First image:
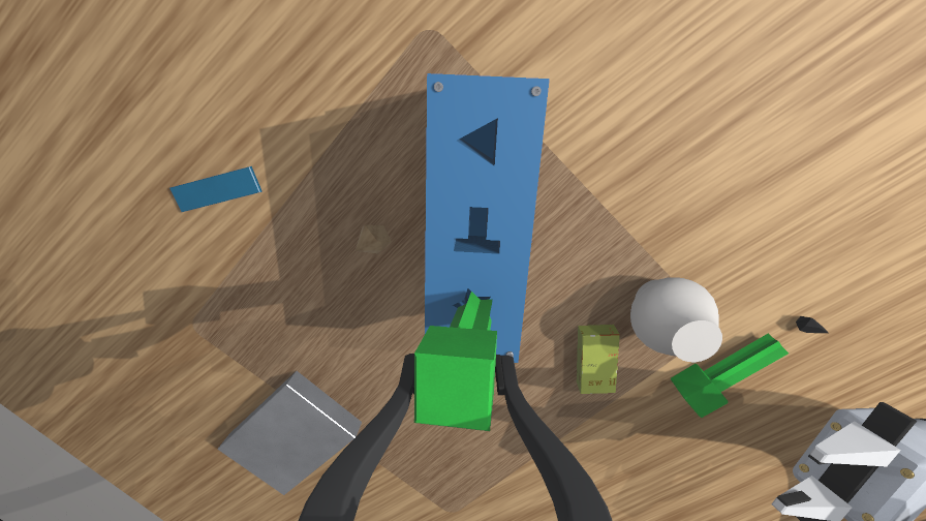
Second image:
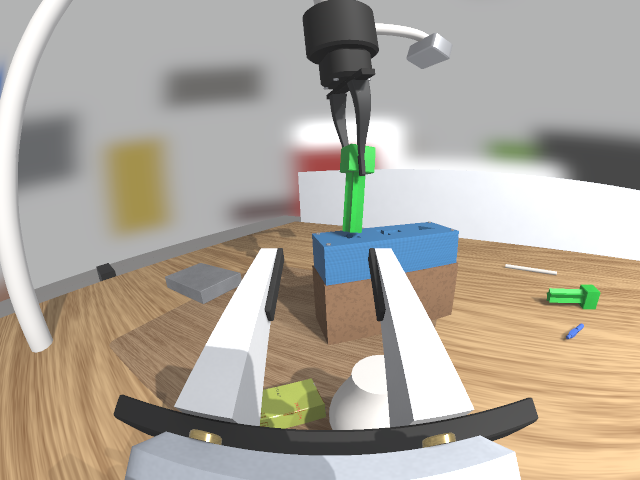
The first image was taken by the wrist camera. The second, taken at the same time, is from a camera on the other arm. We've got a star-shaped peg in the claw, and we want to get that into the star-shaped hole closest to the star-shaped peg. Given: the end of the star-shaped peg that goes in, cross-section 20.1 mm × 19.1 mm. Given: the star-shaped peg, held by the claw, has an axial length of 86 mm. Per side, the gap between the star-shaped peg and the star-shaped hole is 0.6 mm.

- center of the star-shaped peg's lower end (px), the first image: x=476, y=308
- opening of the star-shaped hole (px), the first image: x=473, y=306
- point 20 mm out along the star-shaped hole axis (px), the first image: x=472, y=324
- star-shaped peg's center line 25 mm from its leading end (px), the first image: x=471, y=326
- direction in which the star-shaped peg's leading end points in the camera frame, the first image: [0.13, -0.22, 0.97]
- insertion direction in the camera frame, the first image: [0.05, -0.35, 0.94]
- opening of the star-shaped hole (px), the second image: x=351, y=235
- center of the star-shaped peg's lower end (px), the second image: x=352, y=231
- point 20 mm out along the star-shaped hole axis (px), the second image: x=350, y=216
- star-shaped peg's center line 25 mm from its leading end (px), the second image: x=354, y=207
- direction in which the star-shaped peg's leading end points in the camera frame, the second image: [-0.06, 0.99, 0.14]
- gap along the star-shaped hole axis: 4.6 mm
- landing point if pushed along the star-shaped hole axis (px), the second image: x=352, y=236
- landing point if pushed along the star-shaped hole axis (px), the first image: x=476, y=305
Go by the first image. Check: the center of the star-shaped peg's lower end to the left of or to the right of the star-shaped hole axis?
right
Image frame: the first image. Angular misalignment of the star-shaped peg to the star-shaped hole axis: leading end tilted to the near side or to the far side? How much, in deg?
far side, 7.7 deg
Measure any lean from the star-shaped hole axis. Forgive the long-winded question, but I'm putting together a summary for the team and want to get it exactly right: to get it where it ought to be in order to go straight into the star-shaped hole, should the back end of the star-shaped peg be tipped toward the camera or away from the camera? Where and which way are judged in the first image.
Away
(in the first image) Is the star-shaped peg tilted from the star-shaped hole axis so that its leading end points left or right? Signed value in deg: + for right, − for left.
+5.0
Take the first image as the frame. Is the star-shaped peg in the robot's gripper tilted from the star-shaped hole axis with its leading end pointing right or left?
right
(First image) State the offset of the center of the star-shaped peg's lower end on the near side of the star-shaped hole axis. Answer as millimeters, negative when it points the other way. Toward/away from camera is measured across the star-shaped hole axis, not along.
+1.0
